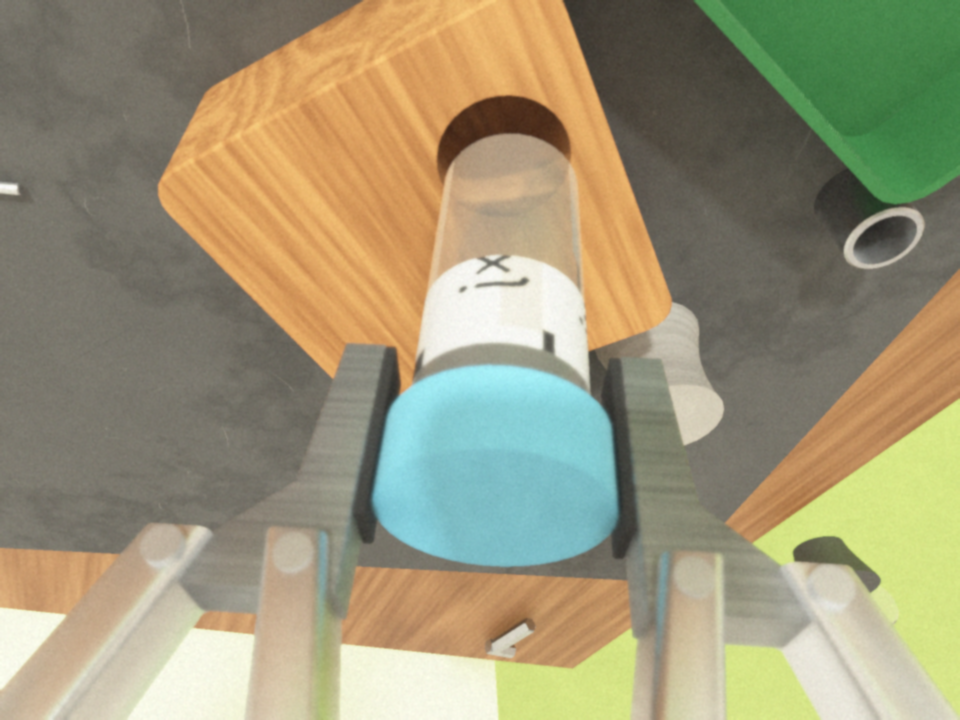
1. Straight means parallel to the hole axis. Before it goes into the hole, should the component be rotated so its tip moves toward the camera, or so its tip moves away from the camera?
It should be rotated so its tip moves away from the camera.
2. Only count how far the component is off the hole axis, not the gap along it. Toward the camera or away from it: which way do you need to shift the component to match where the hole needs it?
Toward
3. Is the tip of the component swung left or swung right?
It's swung right.
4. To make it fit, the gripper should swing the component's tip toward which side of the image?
Left
